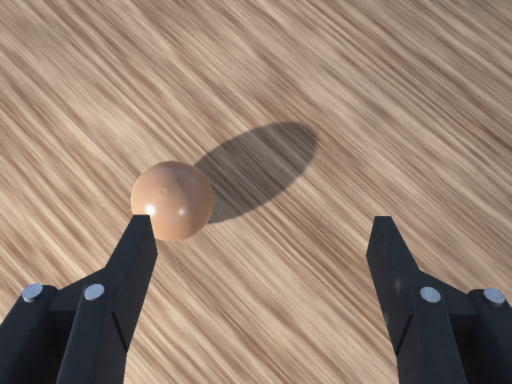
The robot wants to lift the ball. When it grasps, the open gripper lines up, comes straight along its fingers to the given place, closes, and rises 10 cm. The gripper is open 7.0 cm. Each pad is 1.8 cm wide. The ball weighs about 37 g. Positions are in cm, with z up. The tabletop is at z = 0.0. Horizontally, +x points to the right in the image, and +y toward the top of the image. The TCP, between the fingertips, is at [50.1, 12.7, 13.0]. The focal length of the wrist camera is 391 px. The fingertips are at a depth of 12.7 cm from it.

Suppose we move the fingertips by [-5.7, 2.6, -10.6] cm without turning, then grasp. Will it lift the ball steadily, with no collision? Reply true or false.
true

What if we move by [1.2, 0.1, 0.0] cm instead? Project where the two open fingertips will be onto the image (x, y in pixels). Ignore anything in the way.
[191, 231] and [407, 233]
